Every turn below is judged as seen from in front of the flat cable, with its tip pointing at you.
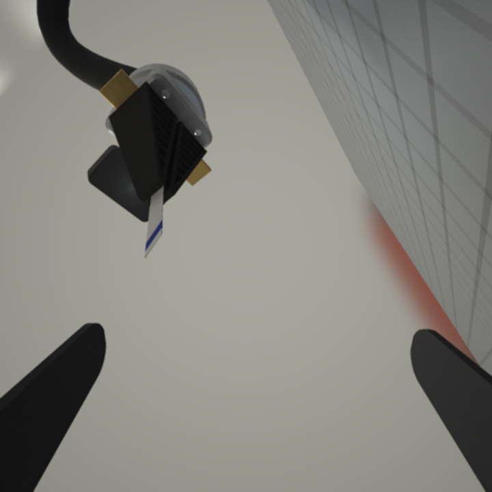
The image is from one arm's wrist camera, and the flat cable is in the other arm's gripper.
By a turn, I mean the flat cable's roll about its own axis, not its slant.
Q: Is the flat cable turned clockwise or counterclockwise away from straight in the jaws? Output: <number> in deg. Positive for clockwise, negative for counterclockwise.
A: -16

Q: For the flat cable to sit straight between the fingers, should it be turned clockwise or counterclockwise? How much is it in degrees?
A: clockwise, 16°
